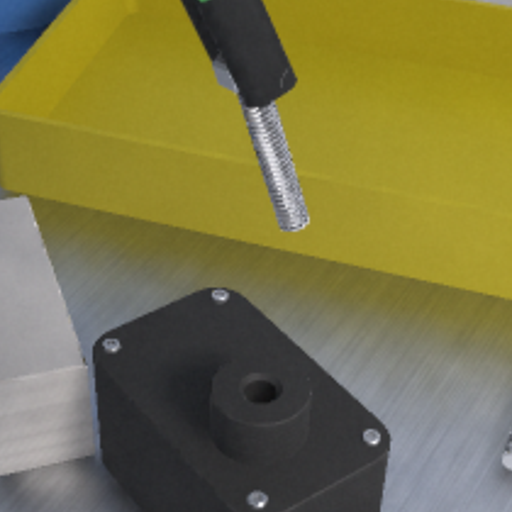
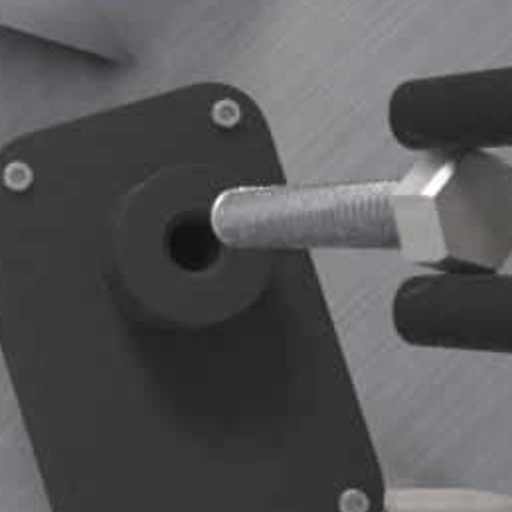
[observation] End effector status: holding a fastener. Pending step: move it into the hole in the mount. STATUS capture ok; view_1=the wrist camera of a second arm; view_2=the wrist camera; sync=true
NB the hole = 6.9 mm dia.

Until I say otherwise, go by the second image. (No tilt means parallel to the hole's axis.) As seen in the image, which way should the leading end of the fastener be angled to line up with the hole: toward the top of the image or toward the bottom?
bottom
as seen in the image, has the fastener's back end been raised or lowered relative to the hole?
it's been lowered.
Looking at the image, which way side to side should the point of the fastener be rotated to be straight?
Right
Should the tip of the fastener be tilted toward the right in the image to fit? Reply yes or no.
yes
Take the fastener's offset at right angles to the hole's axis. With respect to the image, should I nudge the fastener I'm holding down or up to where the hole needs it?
up
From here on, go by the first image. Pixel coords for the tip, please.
(294, 222)
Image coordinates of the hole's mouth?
(260, 388)
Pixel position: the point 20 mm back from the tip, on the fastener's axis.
(267, 134)
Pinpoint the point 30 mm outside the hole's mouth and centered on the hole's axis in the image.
(265, 276)
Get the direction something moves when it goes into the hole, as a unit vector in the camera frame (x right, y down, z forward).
[-0.02, 0.70, 0.71]
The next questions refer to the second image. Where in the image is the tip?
(235, 217)
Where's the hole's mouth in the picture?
(197, 244)
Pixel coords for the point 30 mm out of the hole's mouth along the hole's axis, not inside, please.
(261, 218)
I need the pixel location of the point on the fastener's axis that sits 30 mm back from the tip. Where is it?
(426, 212)
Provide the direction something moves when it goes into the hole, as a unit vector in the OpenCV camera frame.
[-0.08, 0.09, 0.99]
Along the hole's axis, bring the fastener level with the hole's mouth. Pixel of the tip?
(153, 253)
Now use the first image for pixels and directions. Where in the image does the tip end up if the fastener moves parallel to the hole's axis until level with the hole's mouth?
(284, 378)
